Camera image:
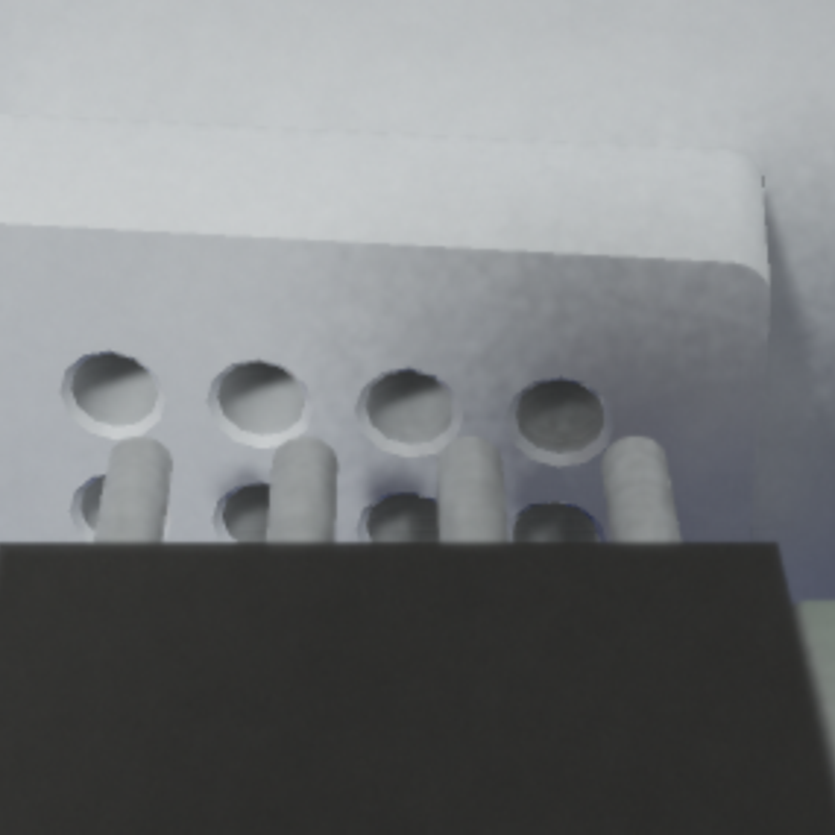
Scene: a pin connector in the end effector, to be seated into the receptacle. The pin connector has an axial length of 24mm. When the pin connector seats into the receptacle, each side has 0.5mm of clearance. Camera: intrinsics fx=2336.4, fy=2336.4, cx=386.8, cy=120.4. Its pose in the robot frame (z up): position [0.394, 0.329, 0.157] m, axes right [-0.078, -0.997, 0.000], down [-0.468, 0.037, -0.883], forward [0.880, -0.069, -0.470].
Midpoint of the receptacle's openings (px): (335, 469)
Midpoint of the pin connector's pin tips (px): (387, 528)
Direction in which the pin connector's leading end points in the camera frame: [0.00, -0.47, 0.88]
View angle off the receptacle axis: 37°
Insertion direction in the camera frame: [0.10, -0.47, 0.88]
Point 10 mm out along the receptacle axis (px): (294, 665)
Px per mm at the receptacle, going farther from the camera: 23.5
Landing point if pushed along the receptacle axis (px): (406, 413)
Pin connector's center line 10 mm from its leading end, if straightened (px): (350, 753)
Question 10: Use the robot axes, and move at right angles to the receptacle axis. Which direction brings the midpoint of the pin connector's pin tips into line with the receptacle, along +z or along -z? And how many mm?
2.5 mm -z
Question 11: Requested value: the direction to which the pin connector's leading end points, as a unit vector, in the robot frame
[1.00, -0.08, 0.00]
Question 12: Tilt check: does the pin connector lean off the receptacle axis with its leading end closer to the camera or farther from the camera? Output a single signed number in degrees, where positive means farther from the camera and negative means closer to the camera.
1
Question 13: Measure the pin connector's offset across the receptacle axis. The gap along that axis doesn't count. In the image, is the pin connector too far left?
No
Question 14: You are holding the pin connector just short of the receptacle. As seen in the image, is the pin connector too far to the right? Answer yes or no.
Yes
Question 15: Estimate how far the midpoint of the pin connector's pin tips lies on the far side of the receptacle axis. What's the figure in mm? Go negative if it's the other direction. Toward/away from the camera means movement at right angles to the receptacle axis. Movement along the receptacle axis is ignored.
-2.9
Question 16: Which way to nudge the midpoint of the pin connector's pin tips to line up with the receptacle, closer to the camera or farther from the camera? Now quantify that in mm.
2.9 mm farther
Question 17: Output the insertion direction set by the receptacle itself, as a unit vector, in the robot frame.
[0.98, -0.18, 0.00]
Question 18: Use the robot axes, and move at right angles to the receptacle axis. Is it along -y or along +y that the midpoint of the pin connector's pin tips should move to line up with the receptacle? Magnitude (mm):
2.4 mm +y
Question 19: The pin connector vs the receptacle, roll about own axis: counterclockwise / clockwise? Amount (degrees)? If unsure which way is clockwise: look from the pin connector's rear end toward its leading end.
0°
